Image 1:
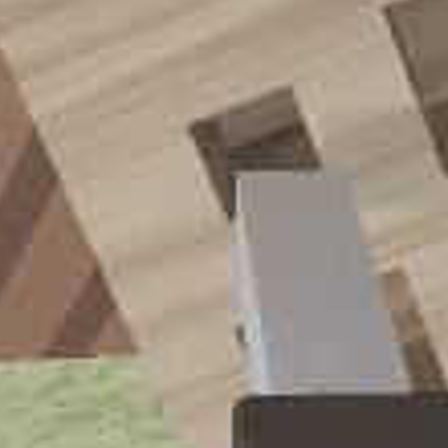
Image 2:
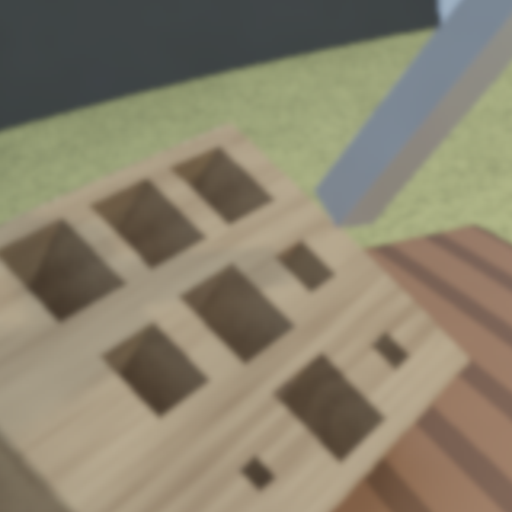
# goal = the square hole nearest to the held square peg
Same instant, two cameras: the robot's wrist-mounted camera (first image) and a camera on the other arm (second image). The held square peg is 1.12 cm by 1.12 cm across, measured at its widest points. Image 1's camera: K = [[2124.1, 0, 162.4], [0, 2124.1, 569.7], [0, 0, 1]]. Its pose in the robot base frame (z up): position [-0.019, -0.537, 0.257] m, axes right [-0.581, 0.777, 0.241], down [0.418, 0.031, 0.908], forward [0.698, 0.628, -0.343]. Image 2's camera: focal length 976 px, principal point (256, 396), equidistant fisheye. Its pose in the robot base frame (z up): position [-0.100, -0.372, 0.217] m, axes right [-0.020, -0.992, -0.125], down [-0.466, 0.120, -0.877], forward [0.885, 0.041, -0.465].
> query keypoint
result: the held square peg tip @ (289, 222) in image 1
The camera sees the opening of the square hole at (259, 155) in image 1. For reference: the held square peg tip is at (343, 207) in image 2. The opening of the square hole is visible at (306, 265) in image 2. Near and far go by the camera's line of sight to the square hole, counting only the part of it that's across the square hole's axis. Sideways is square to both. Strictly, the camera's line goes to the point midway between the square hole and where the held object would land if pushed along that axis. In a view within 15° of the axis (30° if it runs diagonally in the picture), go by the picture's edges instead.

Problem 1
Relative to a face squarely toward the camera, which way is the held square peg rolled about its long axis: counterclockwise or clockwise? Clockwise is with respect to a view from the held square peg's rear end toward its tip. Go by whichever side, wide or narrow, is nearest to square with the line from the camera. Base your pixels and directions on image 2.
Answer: clockwise

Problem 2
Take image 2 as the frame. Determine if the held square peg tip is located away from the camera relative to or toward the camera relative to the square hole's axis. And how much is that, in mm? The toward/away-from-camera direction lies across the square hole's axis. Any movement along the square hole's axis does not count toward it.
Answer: toward, 2.4 mm

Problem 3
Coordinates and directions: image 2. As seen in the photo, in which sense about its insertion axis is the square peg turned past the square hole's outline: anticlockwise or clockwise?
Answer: clockwise

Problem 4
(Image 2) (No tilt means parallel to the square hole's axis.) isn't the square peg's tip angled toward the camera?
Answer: no

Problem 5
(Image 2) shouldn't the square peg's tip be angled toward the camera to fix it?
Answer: yes

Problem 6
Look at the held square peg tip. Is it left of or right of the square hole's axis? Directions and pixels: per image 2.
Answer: left
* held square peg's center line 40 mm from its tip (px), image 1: (321, 365)
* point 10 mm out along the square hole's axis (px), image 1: (260, 185)
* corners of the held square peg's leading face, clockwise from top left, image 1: (236, 171), (343, 169), (341, 271), (236, 274)
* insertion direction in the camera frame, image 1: [0.03, -0.49, 0.87]
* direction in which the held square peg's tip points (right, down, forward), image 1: [-0.02, -0.46, 0.89]
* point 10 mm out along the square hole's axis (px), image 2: (327, 239)
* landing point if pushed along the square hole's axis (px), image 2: (297, 265)
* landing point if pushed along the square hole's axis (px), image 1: (284, 156)

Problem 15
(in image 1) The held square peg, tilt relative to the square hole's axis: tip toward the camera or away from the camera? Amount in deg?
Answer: away, 2°

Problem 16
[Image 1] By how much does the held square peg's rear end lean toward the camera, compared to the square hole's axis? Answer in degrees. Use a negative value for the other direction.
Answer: 2
